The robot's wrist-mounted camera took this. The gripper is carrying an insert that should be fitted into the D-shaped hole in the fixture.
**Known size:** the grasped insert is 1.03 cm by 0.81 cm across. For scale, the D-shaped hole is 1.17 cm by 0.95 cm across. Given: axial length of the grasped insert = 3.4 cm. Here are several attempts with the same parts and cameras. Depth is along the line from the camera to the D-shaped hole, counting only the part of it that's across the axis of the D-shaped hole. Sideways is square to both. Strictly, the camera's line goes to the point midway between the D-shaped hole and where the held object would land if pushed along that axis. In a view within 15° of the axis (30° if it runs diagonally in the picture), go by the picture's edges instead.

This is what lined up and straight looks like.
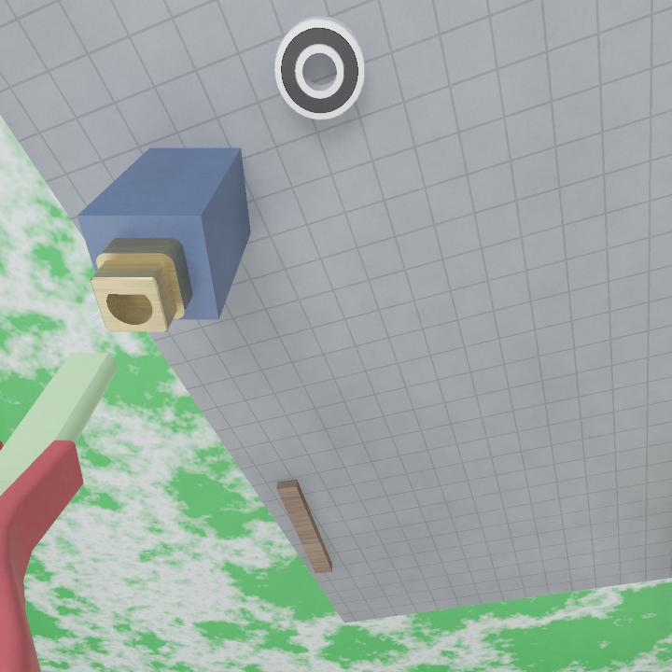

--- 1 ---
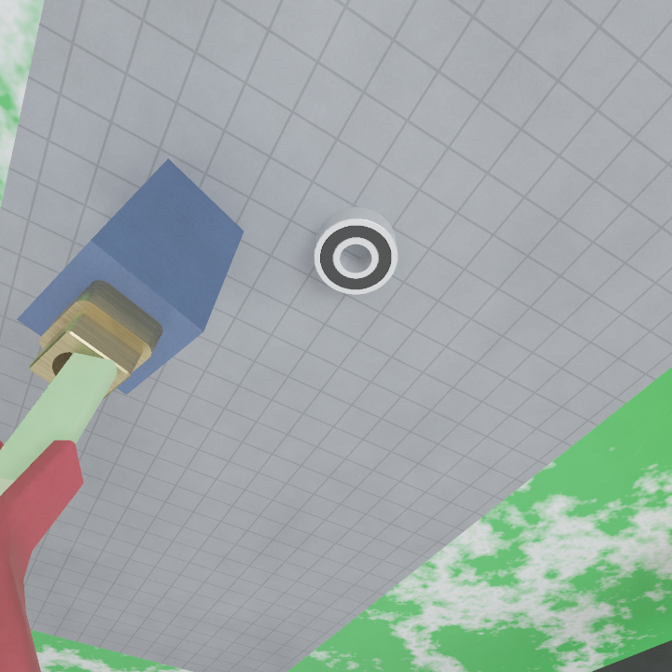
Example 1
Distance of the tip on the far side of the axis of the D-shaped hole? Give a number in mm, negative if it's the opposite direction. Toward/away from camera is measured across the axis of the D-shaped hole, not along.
-4.0
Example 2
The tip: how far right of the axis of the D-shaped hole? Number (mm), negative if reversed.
1.9
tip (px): [93, 366]

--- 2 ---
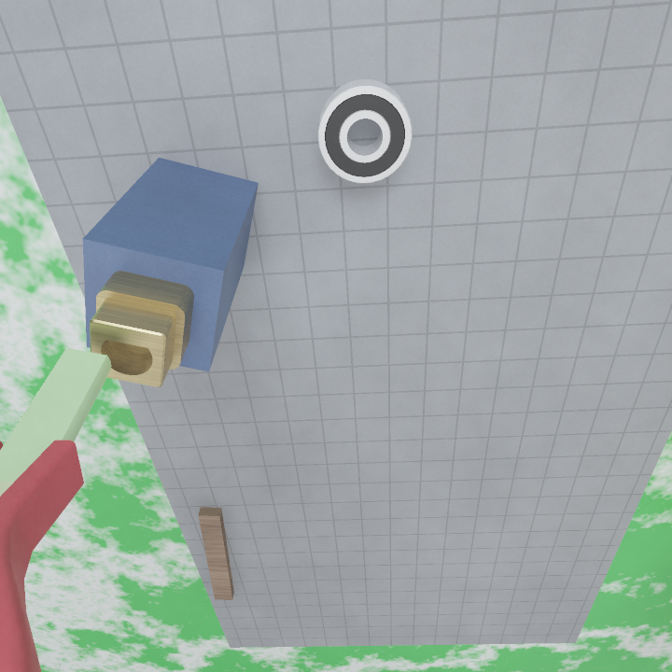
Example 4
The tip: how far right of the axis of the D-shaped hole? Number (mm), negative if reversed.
-6.7
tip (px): [87, 361]

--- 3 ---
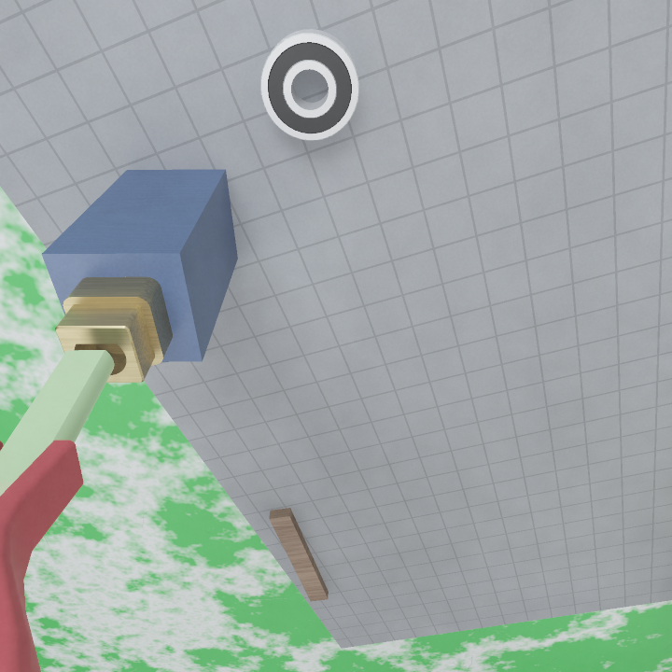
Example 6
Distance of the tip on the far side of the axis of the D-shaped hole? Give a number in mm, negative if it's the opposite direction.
-2.2
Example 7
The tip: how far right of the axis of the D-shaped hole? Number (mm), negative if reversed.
-1.4
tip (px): [90, 360]

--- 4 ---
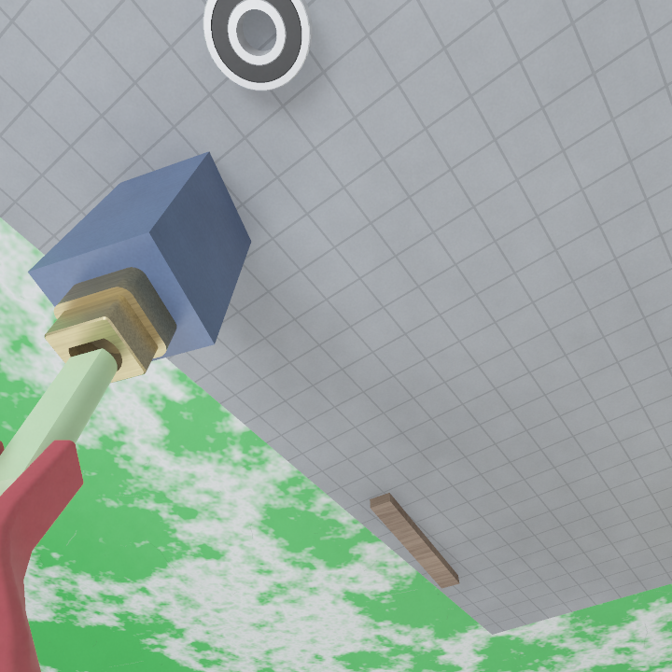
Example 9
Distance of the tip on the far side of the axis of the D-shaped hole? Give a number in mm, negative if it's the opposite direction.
0.5
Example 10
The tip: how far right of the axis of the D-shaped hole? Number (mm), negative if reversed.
0.5
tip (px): [93, 362]

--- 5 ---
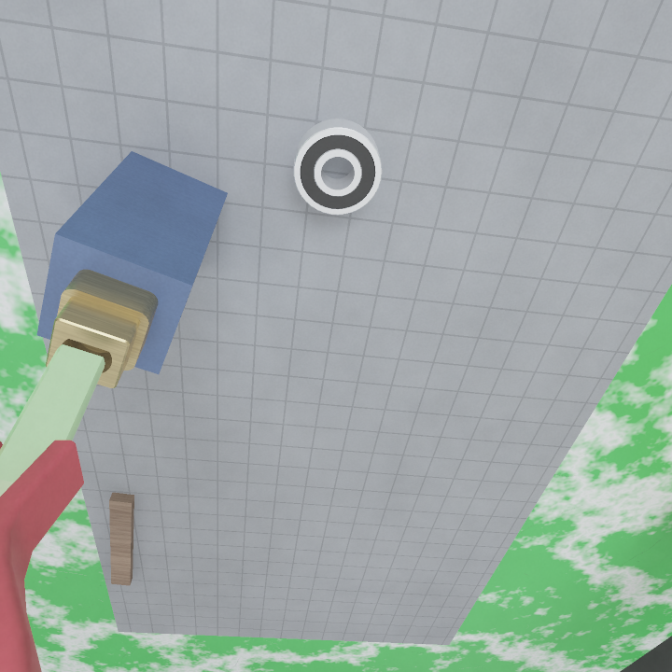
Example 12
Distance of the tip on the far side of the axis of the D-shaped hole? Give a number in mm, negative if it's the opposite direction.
-5.0
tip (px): [80, 360]

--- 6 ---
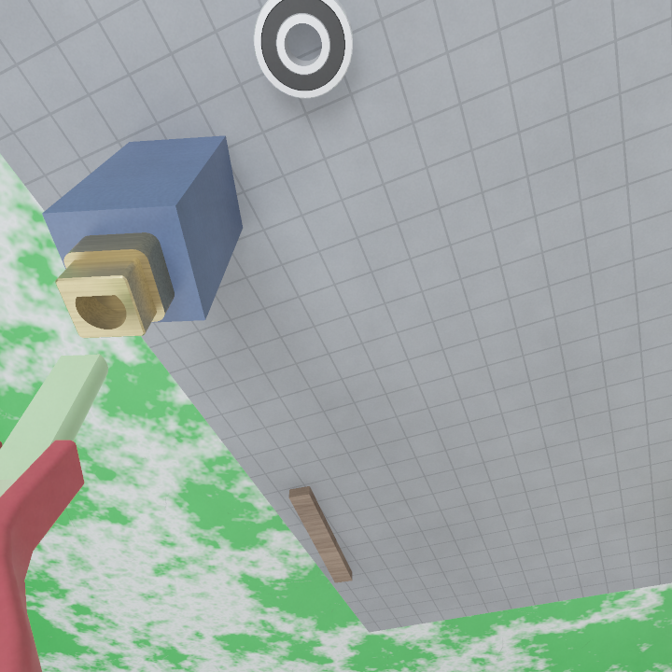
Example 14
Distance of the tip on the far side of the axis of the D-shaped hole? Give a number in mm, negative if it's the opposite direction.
5.9
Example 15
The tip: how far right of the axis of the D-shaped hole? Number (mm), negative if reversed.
3.8
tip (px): [84, 365]

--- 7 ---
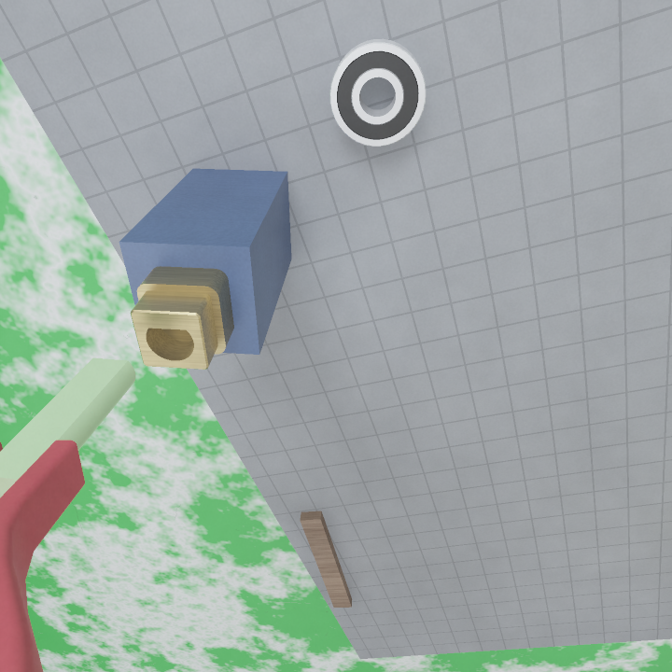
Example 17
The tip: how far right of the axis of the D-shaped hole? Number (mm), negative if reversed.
-7.1
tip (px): [113, 370]
